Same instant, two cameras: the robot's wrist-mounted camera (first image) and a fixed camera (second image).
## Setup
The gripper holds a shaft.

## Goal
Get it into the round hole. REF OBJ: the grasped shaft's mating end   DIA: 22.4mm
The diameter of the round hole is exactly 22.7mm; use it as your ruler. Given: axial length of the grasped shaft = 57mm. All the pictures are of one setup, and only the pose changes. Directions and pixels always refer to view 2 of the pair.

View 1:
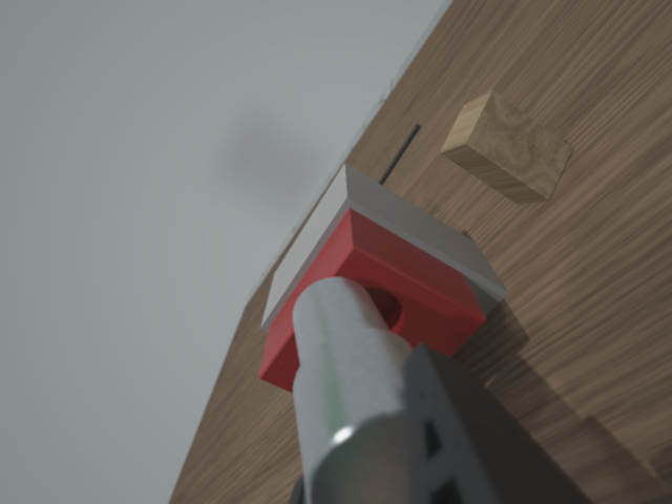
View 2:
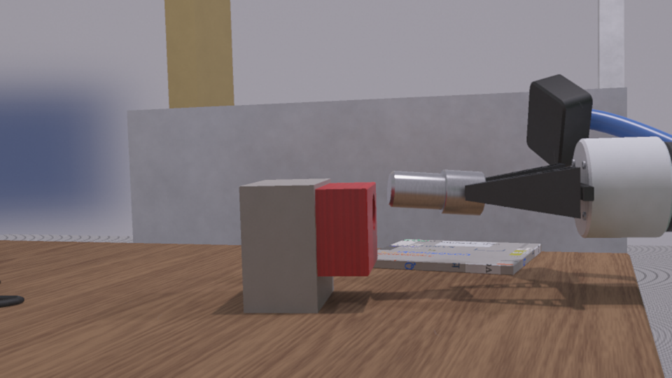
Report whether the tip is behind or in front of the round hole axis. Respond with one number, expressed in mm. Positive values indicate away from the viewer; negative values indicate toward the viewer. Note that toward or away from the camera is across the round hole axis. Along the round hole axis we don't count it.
1.1

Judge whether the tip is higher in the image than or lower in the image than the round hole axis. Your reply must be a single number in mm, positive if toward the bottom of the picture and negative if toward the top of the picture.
-14.1

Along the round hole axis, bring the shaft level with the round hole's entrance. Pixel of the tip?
[373, 189]

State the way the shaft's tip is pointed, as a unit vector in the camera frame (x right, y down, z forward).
[-1.00, -0.05, -0.07]

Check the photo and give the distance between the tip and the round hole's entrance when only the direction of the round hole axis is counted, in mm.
9.5

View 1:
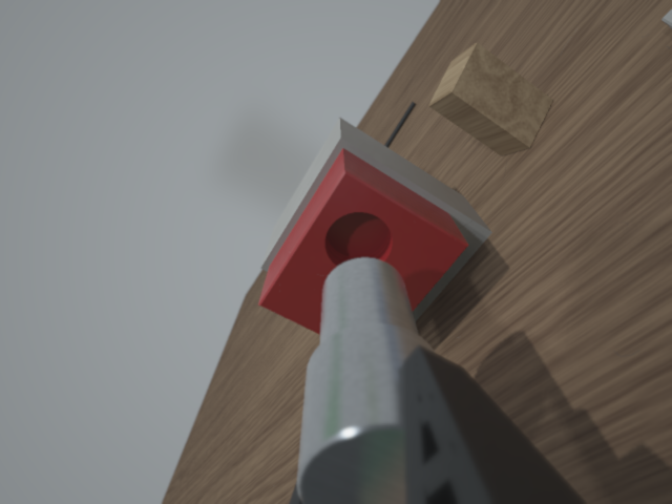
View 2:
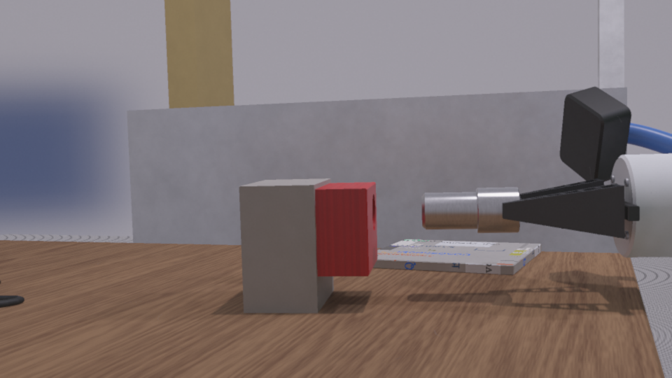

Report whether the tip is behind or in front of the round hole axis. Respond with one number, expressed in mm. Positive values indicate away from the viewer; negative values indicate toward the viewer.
0.0

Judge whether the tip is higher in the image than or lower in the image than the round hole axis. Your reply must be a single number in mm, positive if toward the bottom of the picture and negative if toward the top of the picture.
0.0

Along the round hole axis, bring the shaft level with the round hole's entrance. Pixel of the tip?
[373, 212]

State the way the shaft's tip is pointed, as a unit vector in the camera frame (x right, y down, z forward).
[-0.99, 0.02, 0.14]

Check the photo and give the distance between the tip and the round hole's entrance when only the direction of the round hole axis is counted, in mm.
29.3

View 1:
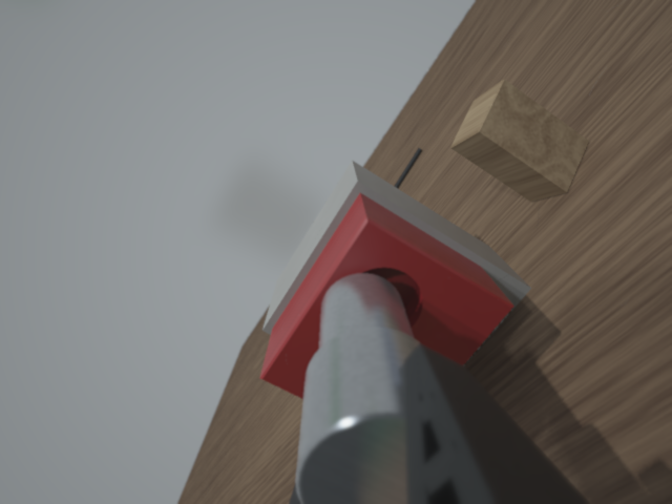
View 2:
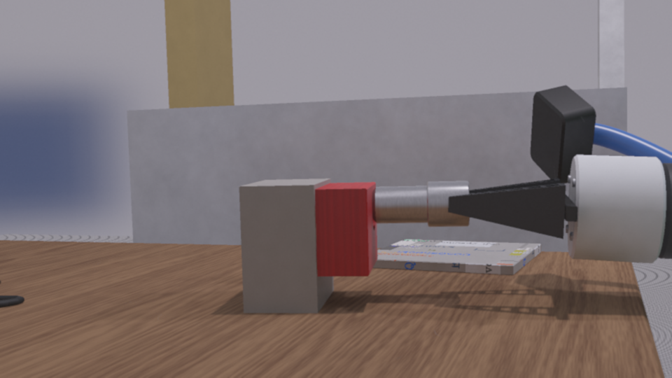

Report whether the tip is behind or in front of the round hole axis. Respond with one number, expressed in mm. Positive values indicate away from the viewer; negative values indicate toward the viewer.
-4.0

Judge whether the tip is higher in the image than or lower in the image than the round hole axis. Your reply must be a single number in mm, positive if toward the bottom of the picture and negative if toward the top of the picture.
-4.2

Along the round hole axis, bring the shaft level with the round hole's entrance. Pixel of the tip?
[373, 205]

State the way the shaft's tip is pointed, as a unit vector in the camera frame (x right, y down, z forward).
[-0.99, 0.02, 0.14]

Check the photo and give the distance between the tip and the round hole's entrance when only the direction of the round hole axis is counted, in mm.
0.2

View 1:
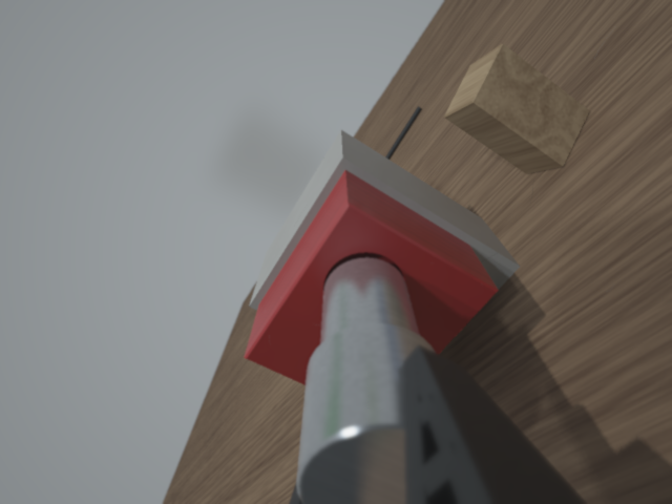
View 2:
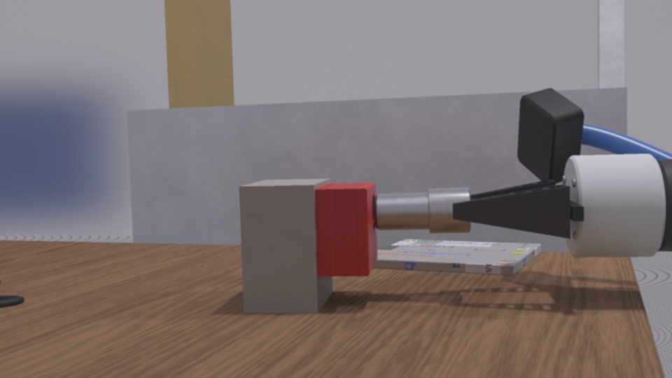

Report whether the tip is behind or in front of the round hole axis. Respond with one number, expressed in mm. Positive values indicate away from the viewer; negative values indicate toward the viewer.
0.0

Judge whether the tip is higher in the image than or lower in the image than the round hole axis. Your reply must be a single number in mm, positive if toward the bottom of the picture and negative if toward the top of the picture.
0.1

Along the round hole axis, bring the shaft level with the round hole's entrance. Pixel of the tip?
[373, 212]

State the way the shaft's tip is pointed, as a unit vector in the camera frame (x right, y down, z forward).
[-0.99, 0.03, 0.14]

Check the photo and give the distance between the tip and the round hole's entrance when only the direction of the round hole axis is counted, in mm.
0.8

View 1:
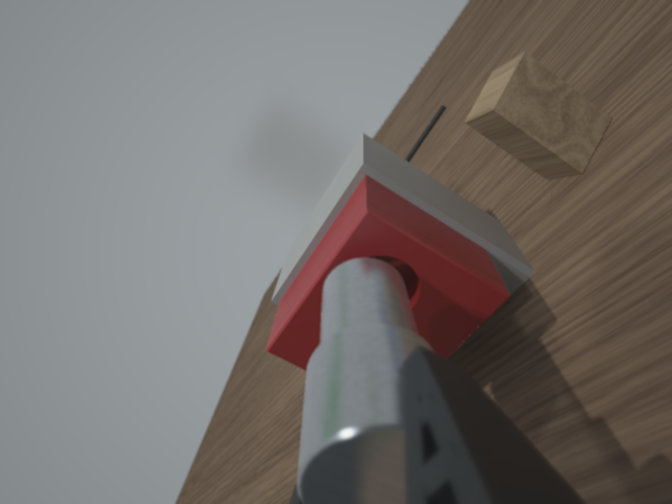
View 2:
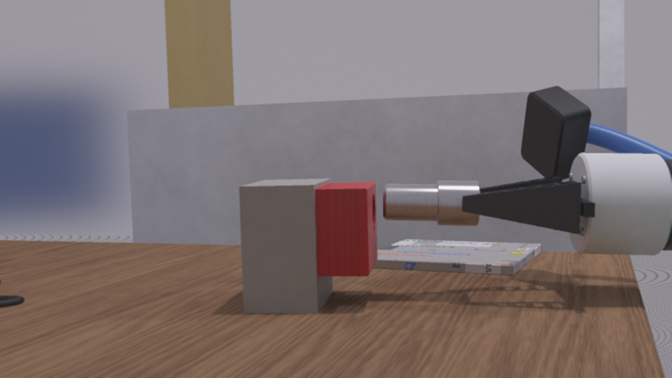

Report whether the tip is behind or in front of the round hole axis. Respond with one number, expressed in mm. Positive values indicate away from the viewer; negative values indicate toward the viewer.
-0.2

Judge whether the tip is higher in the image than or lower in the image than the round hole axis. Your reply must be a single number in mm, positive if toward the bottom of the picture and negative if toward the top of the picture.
-6.2

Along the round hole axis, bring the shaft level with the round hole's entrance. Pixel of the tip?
[373, 202]

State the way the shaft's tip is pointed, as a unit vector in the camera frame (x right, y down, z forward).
[-1.00, -0.02, 0.09]

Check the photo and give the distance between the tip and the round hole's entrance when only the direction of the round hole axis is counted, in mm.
5.9

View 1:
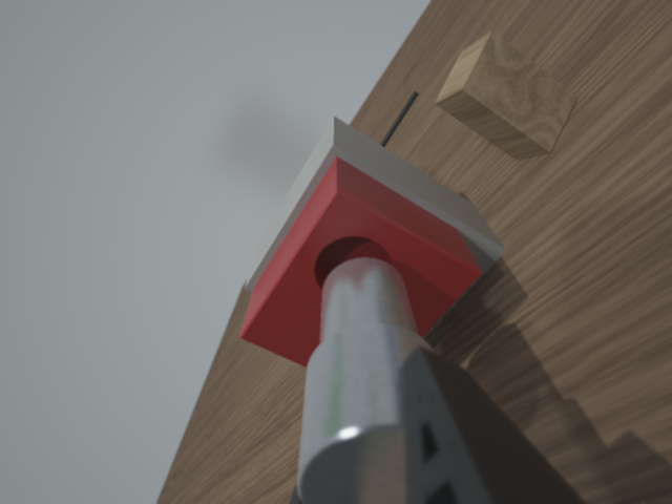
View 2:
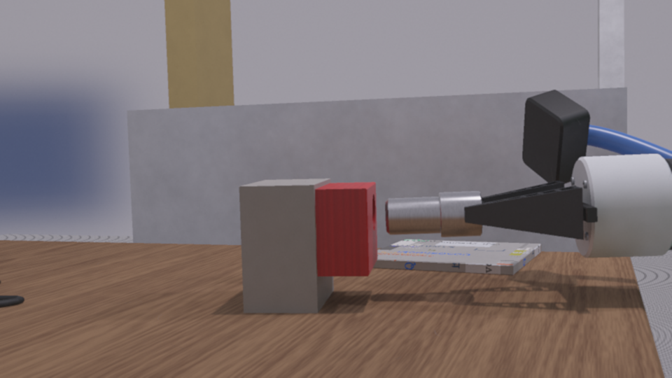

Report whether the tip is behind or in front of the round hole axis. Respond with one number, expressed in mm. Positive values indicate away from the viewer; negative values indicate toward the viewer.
0.3

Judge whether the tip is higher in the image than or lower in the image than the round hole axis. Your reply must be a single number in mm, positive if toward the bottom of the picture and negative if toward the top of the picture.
3.0

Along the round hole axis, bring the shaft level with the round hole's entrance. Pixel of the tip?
[374, 217]

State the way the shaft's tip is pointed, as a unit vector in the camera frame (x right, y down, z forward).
[-0.99, 0.04, 0.11]

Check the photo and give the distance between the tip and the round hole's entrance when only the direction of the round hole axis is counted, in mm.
7.3
